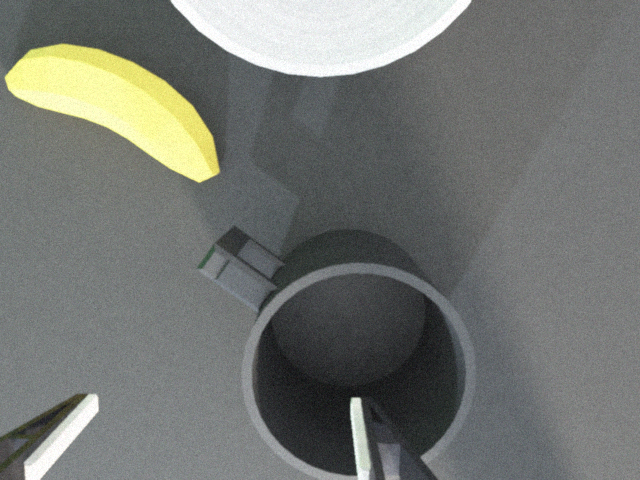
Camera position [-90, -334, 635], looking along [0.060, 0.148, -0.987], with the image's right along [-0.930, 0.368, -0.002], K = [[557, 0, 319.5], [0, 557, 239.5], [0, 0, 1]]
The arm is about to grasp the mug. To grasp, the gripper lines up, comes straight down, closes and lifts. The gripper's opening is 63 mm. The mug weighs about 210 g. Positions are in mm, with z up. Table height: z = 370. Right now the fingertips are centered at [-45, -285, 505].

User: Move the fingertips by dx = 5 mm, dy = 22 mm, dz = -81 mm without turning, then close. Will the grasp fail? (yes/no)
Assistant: no
